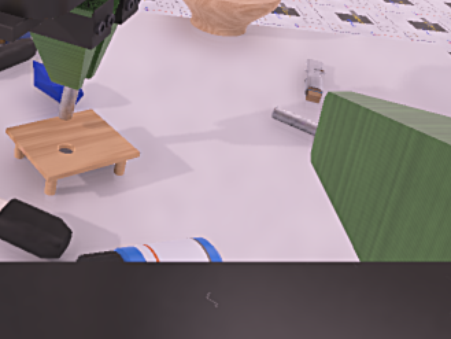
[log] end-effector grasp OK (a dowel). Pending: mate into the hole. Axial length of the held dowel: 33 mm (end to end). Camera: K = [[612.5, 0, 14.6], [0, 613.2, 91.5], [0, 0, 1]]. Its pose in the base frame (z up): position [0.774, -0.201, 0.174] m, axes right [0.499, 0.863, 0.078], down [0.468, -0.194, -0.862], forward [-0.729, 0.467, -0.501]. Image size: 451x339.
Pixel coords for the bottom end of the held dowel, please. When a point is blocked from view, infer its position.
(64, 117)

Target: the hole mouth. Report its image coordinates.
(66, 148)

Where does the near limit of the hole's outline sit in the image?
(65, 153)

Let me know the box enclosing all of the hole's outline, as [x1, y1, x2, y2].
[58, 143, 74, 153]

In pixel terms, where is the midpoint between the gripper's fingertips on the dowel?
(72, 79)

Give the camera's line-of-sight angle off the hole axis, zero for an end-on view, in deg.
55.3 degrees

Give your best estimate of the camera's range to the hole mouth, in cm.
28.2 cm

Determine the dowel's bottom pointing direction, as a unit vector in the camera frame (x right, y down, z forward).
[-0.17, 0.87, 0.46]

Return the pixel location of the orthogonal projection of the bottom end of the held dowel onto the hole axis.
(67, 138)

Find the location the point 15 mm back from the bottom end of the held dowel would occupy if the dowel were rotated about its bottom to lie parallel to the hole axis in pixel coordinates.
(68, 90)

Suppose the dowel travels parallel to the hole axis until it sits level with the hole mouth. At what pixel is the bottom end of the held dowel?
(63, 127)

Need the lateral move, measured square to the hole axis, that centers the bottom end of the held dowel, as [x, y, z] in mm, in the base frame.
[15.3, -8.5, 0.0]

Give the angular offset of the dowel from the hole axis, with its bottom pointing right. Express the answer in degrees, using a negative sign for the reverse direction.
-5.1

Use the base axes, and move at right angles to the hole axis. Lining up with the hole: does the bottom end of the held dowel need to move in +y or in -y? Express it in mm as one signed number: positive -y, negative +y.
8

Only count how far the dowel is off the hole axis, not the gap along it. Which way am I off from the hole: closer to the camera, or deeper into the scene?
Deeper into the scene.

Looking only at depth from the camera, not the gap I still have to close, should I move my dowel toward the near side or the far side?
Toward the near side.

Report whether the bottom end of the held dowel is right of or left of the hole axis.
left

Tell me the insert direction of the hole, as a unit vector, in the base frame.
[0.00, 0.00, -1.00]
